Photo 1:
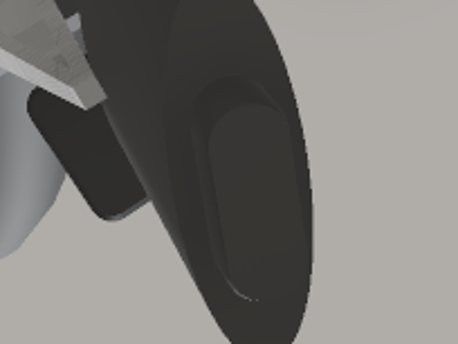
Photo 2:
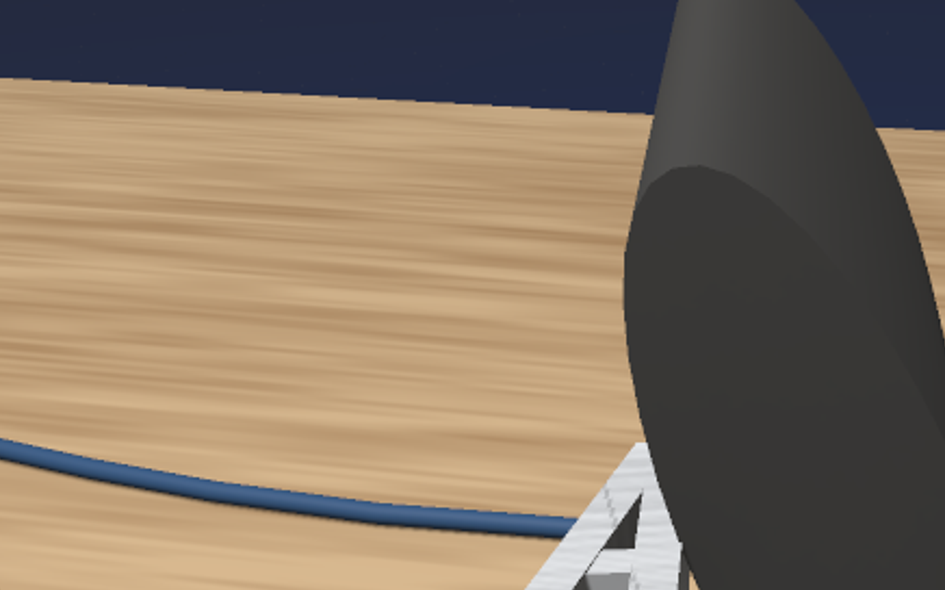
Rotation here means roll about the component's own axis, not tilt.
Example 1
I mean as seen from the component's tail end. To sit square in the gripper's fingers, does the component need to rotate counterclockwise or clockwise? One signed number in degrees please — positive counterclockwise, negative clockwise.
-19

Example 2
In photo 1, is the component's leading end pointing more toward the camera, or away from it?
toward

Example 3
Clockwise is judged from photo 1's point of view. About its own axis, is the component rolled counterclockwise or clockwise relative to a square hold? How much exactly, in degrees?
clockwise, 19°
